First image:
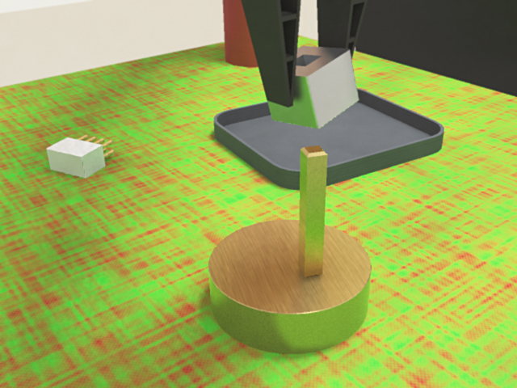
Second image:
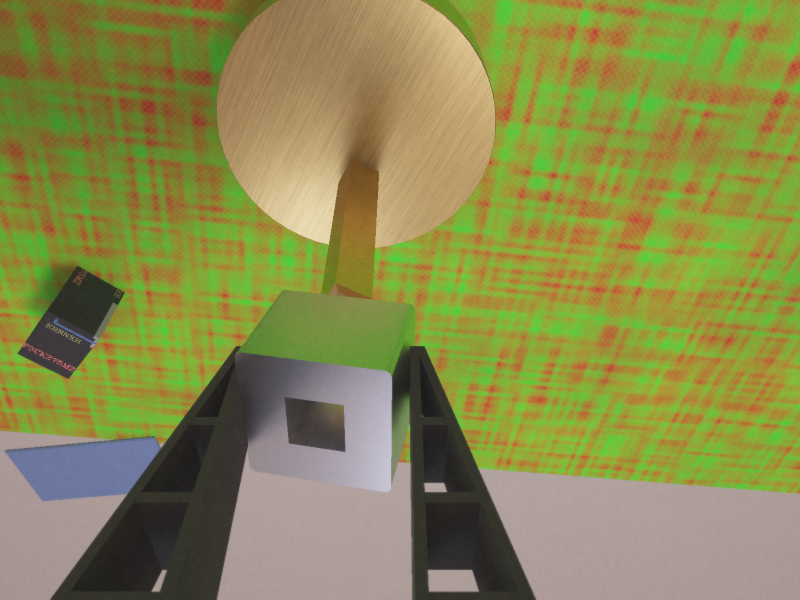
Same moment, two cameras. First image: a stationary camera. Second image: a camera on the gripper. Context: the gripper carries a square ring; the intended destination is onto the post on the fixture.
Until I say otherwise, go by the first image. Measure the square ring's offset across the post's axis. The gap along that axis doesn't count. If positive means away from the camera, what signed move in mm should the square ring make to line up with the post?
-2 mm
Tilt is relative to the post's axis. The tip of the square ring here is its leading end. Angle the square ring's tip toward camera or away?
toward
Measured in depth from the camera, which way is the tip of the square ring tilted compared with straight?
Away from the camera
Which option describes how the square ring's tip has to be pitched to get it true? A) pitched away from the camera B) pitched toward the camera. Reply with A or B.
B
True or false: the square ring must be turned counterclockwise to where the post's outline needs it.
False
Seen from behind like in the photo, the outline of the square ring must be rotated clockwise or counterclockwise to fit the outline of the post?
clockwise
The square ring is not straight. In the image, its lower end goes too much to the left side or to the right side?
right
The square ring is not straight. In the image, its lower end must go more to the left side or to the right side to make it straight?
left
